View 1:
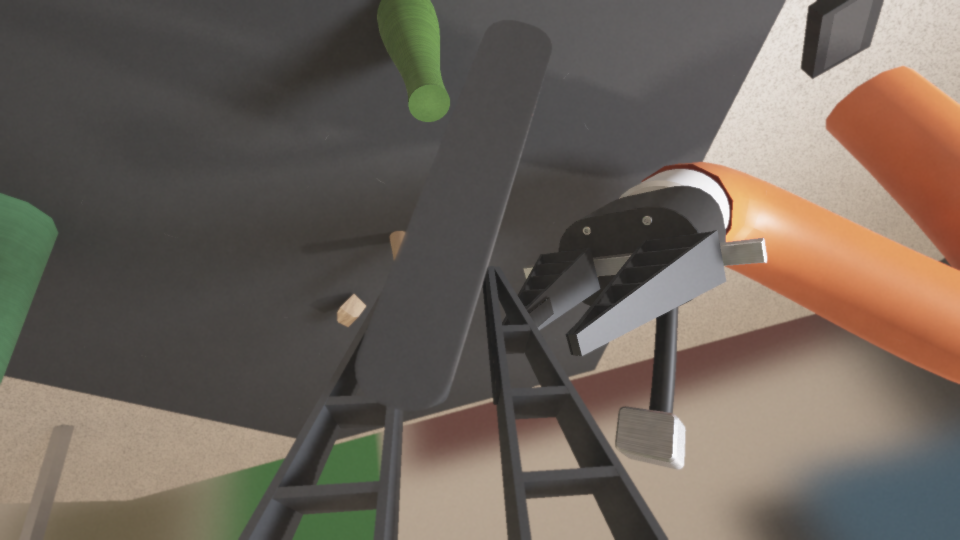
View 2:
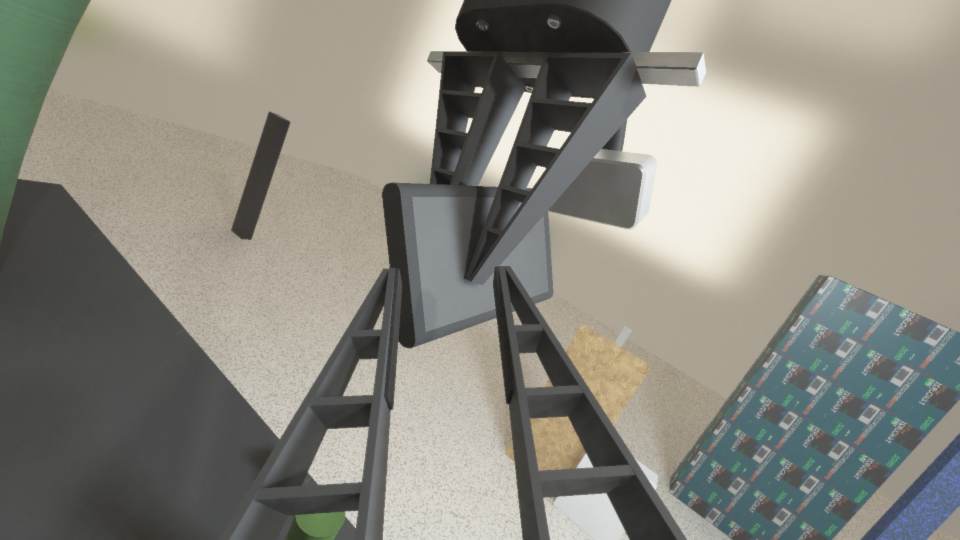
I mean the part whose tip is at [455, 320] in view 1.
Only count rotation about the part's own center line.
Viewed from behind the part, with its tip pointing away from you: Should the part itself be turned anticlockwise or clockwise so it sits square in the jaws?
Anticlockwise
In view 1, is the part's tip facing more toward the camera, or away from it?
Away
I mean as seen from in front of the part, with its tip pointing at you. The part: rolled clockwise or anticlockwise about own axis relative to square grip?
Anticlockwise
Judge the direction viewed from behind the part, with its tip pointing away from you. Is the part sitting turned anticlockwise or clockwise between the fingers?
Clockwise
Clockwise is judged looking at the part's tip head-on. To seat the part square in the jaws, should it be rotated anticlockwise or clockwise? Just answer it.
Clockwise
